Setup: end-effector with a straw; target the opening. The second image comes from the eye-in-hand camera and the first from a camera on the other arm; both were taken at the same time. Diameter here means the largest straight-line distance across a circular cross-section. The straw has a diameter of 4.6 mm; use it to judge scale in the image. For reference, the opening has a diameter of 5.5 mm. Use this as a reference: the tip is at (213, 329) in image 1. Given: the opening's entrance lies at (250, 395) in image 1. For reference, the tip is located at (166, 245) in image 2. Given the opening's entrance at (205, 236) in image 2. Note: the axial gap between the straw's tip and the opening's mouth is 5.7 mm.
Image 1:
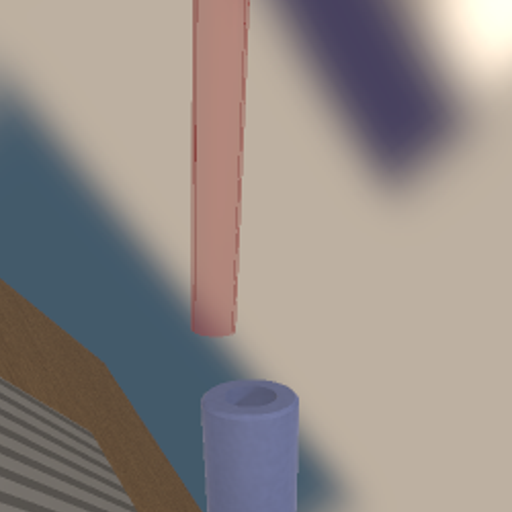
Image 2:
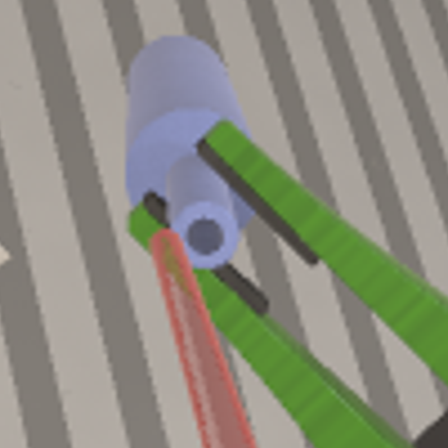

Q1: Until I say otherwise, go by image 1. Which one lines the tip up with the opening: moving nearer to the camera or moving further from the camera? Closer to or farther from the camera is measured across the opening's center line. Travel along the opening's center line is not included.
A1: Nearer
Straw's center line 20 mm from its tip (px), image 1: (218, 108)
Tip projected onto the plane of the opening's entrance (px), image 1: (215, 380)
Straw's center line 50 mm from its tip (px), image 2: (203, 365)
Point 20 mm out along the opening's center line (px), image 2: (212, 279)
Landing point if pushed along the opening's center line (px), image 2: (165, 233)
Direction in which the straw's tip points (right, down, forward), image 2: [-0.23, -0.43, 0.87]
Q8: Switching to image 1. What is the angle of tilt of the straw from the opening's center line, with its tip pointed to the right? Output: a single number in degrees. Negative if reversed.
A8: -4
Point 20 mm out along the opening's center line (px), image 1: (246, 180)
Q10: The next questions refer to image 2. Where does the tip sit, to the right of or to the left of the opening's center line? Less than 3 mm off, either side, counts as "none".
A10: Left
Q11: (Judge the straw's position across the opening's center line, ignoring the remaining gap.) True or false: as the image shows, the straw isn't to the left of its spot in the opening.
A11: False
